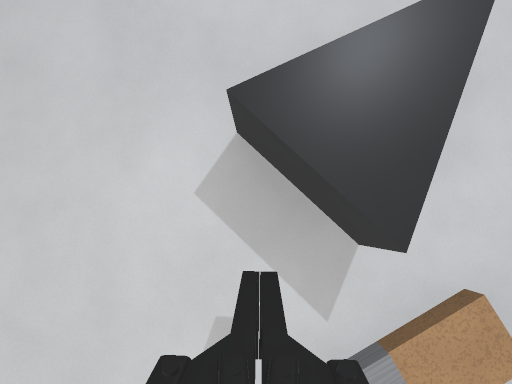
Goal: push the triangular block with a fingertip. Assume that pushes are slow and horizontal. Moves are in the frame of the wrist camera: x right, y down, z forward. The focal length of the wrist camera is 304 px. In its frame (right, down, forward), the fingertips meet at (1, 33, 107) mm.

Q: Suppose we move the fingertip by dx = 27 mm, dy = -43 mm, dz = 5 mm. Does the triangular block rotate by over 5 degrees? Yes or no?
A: No

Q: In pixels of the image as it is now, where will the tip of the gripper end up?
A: (333, 166)

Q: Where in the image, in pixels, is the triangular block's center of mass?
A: (358, 120)

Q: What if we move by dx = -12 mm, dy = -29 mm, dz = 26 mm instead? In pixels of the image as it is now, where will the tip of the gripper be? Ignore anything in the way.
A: (231, 201)
